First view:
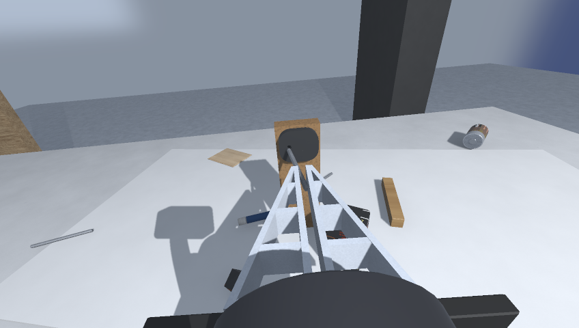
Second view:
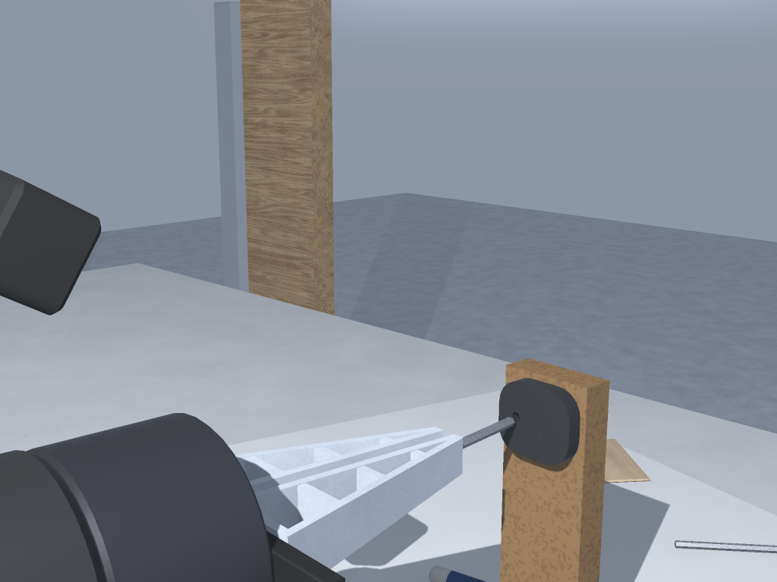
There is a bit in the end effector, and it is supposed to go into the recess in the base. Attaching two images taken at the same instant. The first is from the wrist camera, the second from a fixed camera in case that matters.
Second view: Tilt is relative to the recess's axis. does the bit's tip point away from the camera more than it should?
yes
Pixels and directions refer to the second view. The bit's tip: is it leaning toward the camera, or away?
away
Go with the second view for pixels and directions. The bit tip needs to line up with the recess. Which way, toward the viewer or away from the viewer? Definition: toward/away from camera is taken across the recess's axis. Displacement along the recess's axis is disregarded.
toward
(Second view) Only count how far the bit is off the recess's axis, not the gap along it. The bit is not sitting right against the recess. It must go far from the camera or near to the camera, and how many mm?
Near to the camera, by 1.1 mm.
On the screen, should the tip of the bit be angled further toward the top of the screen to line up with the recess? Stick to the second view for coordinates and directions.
No
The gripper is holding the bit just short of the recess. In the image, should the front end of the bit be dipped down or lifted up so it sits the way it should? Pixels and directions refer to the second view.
down
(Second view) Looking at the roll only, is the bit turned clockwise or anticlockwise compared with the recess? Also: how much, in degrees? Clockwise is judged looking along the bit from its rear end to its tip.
Hard to tell from this view: probably between 29.0° clockwise and 5.0° anticlockwise. I'd look again from closer, or from another side.
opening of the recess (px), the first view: (289, 147)
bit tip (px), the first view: (288, 150)
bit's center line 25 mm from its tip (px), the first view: (295, 164)
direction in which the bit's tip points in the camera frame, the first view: [-0.18, -0.48, 0.86]
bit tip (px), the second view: (511, 421)
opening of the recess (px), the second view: (515, 417)
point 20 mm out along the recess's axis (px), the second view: (479, 429)
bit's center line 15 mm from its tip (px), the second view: (488, 431)
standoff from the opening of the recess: 2.1 mm
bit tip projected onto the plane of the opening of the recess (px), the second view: (514, 420)
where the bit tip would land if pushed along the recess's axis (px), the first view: (288, 148)
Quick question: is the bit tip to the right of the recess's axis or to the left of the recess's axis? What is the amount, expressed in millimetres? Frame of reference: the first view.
0.6 mm left
